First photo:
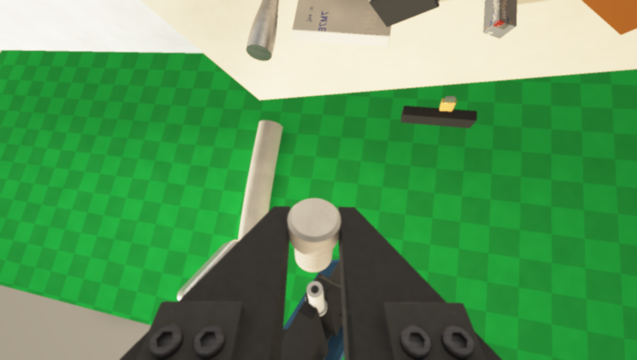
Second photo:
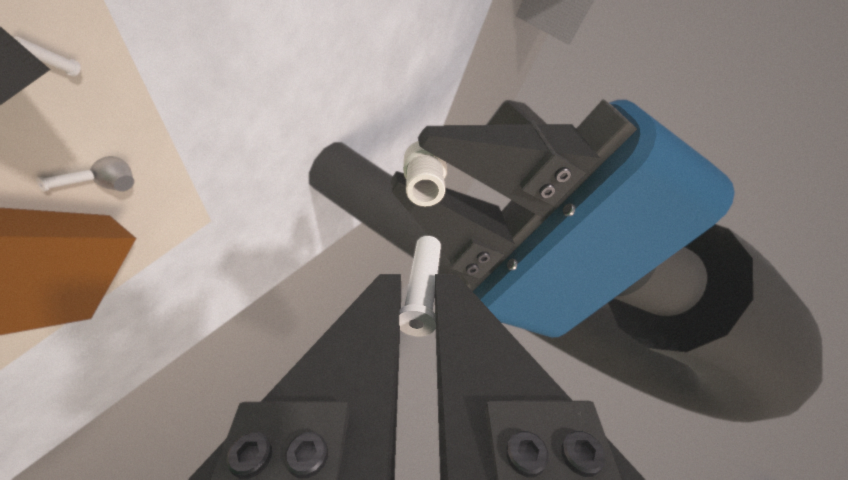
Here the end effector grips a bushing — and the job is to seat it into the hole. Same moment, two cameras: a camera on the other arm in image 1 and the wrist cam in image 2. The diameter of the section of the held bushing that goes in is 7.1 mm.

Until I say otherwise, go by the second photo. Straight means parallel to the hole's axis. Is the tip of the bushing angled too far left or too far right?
Too far right

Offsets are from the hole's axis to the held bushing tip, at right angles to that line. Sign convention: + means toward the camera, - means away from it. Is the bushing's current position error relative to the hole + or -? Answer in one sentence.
The error is -.
